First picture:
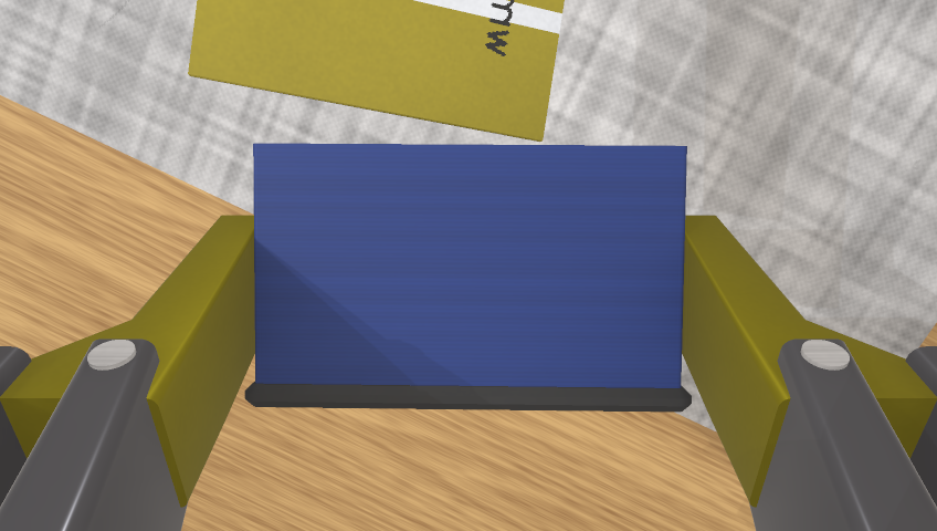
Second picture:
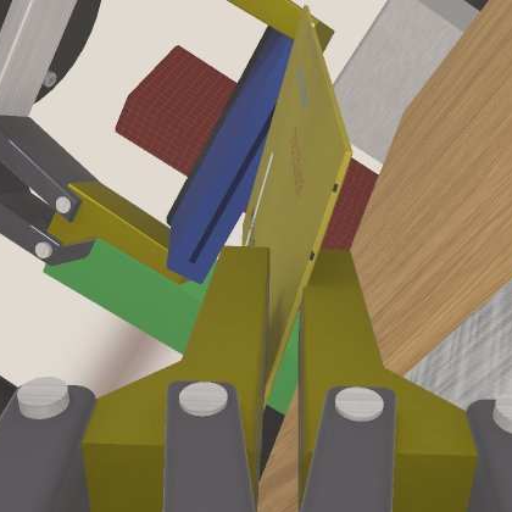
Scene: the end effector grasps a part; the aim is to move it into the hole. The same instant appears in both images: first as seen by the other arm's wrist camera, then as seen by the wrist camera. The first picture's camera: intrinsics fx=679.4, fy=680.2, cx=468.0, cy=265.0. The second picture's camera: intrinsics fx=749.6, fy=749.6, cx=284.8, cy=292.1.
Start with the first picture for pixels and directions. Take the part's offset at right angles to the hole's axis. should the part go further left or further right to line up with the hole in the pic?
further right
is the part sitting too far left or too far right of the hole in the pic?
too far left
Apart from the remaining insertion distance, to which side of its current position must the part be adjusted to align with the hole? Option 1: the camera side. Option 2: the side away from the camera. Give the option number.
1
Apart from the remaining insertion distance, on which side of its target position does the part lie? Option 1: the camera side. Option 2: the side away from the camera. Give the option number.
2
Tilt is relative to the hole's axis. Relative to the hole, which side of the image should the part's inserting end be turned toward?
Right
